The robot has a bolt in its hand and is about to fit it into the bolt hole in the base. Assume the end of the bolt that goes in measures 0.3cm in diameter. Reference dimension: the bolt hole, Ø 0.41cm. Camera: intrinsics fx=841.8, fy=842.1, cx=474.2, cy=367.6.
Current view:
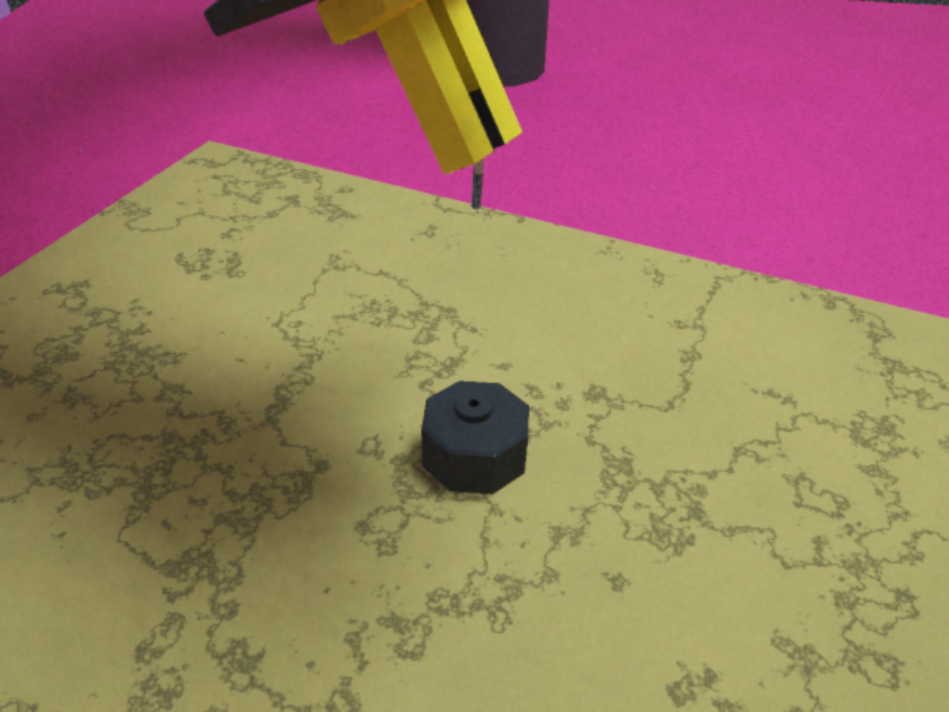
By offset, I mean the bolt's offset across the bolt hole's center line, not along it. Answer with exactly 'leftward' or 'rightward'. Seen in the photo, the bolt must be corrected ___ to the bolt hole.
rightward
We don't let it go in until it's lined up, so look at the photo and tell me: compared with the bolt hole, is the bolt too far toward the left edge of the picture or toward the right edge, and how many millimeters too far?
Toward the left edge, 1.3 mm
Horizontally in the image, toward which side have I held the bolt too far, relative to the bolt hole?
The left.
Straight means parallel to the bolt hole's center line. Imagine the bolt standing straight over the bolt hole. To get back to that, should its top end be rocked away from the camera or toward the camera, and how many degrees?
Away from the camera, 6.0 degrees.
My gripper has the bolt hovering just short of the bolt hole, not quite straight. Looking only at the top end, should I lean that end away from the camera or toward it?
Away from the camera.
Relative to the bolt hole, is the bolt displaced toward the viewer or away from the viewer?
Toward the viewer
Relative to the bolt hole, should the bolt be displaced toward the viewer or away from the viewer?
Away from the viewer
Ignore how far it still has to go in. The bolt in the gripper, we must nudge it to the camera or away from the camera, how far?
Away from the camera, 1.8 mm.
